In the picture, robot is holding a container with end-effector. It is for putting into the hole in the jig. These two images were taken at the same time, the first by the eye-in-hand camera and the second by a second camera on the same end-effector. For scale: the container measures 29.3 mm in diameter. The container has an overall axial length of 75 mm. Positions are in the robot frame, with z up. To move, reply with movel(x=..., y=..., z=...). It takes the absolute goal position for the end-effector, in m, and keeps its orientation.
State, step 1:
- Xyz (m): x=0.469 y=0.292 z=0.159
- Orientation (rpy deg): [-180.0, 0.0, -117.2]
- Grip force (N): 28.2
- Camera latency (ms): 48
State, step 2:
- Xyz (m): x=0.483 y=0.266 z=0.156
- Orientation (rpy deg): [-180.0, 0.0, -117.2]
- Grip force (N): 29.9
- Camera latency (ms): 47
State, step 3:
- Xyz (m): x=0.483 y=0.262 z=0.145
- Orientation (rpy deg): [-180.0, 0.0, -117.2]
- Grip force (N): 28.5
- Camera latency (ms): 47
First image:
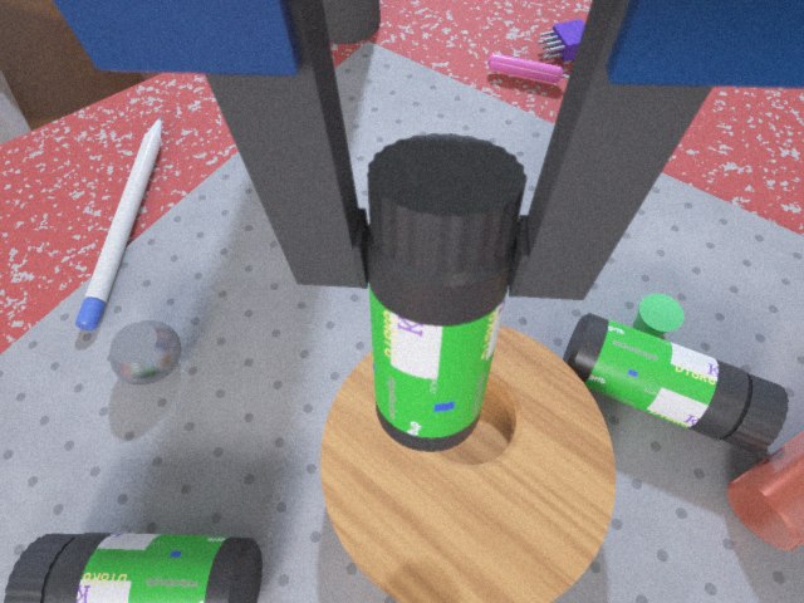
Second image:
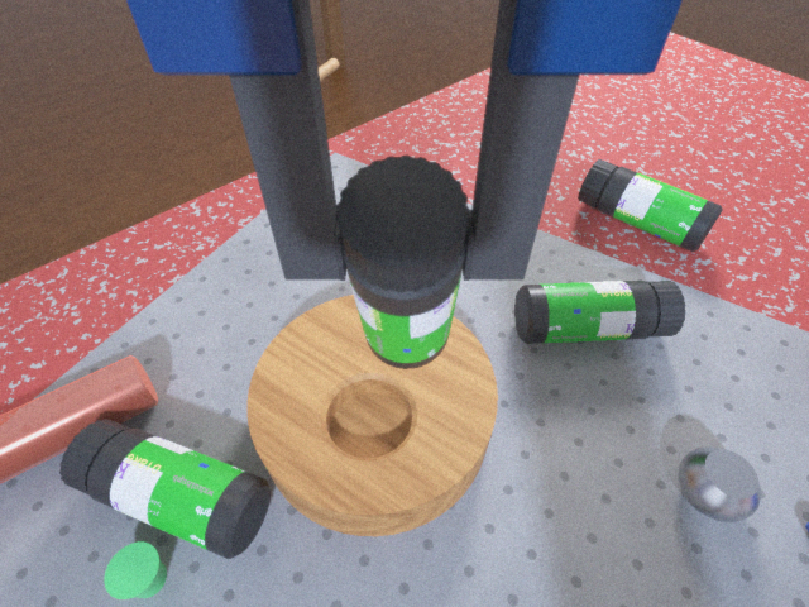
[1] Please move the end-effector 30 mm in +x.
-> movel(x=0.513, y=0.262, z=0.145)

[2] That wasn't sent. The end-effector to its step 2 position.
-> movel(x=0.483, y=0.266, z=0.156)
